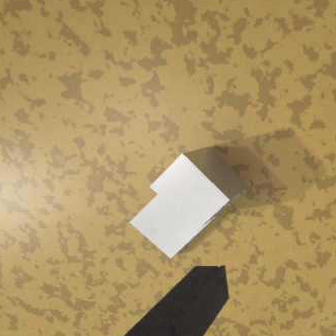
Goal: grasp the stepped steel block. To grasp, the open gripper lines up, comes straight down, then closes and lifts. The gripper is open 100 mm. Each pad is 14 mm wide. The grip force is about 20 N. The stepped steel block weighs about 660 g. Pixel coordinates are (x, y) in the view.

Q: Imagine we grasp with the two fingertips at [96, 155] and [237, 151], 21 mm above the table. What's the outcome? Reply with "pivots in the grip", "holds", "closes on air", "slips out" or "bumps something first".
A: slips out
